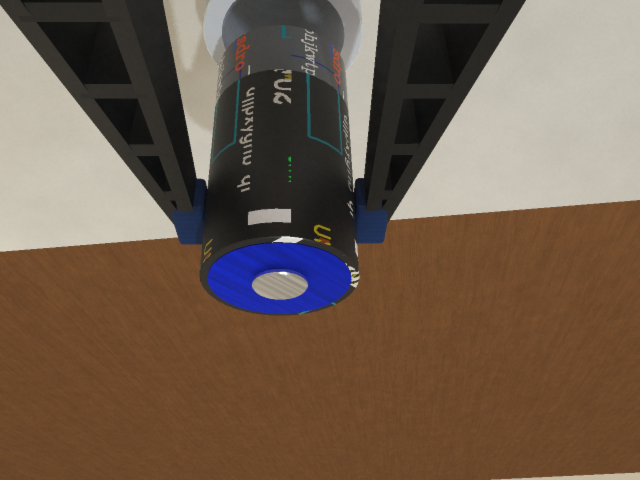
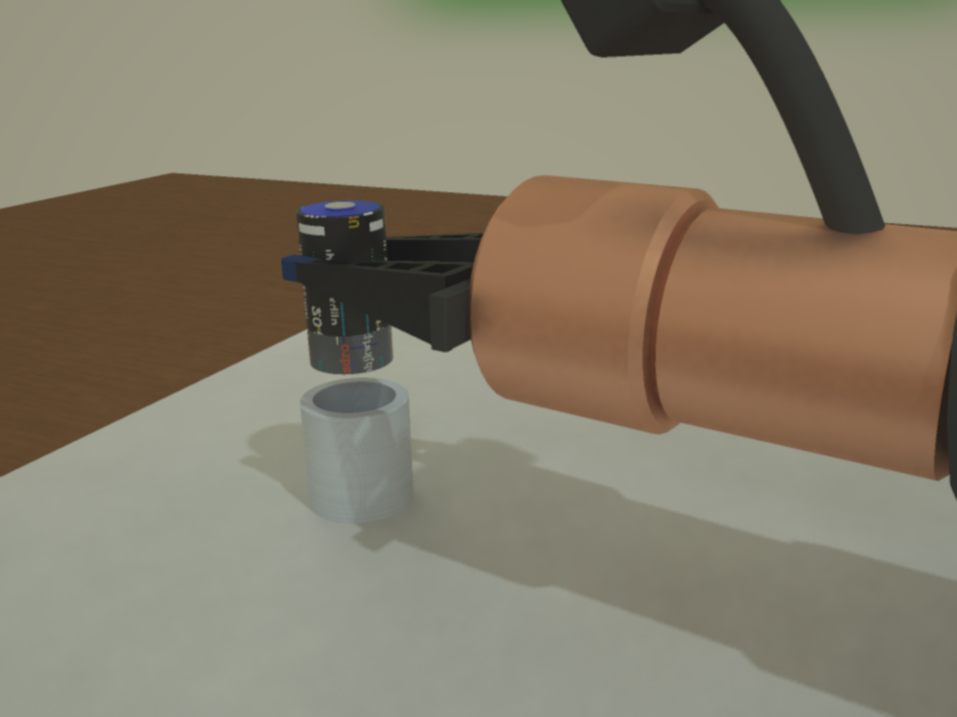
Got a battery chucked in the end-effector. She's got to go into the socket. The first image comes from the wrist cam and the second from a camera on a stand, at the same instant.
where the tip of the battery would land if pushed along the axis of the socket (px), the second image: (354, 396)
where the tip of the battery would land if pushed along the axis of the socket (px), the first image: (283, 37)
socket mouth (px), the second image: (354, 396)
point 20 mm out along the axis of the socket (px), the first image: (282, 88)
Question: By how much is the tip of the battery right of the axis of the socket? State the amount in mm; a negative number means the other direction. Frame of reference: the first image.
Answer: 0.0
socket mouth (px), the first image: (283, 37)
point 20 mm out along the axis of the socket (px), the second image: (351, 349)
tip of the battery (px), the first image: (282, 76)
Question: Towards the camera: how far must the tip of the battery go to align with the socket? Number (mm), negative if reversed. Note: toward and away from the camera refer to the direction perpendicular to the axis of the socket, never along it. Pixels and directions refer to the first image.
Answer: 0.0
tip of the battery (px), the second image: (351, 360)
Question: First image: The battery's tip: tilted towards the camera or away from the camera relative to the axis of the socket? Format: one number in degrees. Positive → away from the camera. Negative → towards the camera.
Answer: 0
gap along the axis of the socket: 15.5 mm
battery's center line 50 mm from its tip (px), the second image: (342, 236)
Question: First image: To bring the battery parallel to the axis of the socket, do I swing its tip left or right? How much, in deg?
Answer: 0 degrees
